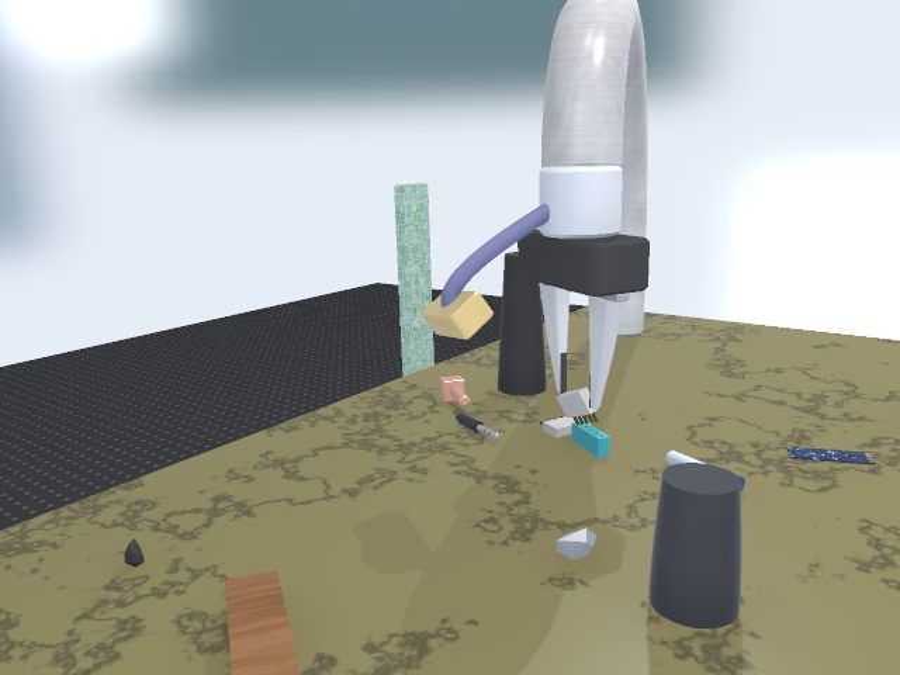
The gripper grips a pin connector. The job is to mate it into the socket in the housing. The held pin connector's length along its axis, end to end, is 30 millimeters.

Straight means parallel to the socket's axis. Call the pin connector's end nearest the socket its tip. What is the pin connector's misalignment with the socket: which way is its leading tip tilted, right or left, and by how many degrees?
Right, 29 degrees
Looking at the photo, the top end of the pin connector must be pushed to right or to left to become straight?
right
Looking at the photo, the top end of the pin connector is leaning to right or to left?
left
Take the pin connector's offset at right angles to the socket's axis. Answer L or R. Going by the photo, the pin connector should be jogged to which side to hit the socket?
R
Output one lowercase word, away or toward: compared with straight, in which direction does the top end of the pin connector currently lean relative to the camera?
away
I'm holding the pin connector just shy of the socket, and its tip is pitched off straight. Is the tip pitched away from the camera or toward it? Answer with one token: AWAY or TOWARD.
TOWARD
